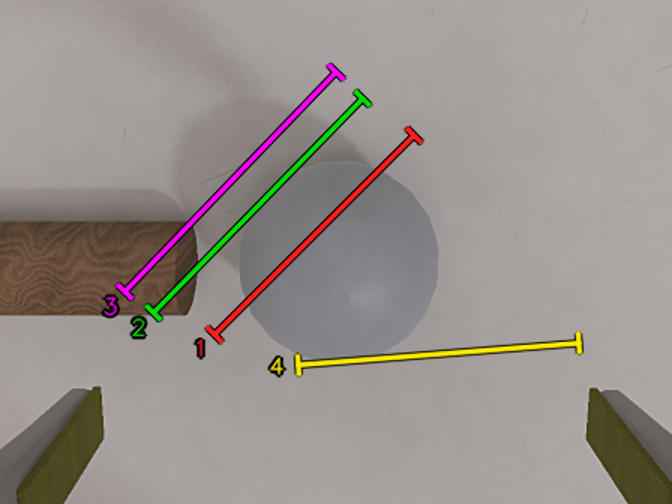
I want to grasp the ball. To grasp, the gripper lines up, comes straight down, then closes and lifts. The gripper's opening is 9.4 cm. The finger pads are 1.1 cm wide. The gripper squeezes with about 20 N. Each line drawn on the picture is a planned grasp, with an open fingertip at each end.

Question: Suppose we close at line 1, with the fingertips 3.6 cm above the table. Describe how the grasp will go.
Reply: It's held firmly, and lifts cleanly.
